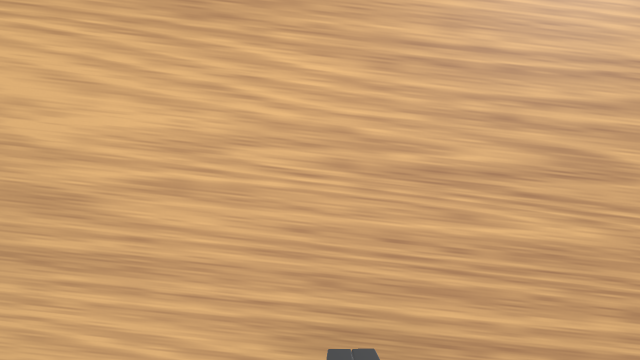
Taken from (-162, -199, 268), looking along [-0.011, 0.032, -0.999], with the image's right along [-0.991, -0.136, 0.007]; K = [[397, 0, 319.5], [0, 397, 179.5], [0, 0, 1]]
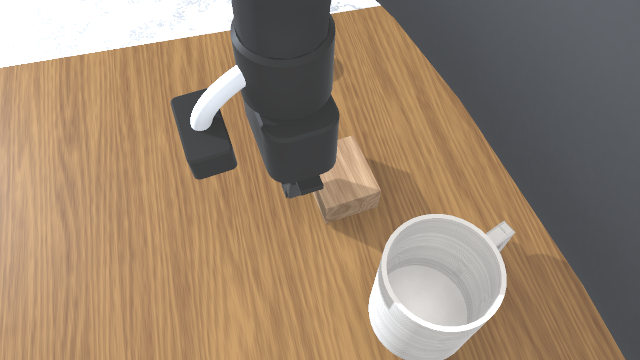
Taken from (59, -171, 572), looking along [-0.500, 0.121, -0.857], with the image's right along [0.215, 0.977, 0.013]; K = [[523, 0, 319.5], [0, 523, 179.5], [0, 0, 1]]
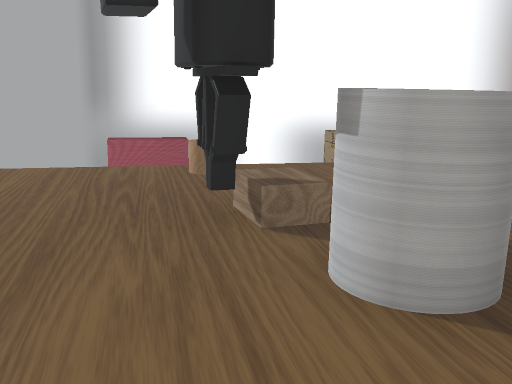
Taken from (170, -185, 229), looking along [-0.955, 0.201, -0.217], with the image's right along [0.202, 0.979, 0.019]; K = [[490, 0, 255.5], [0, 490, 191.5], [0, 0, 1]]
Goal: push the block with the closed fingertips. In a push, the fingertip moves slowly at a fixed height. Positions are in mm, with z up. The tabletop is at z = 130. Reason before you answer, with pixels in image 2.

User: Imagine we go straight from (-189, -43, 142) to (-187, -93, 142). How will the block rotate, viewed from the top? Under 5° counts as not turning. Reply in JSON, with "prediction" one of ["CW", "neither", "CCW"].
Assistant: Center of mass: (339, 178)
Path: (388, 169) to (338, 180)
The line of the push goes through the center of mass.
That leaves almost no lever to turn it.
Answer: {"prediction": "neither"}
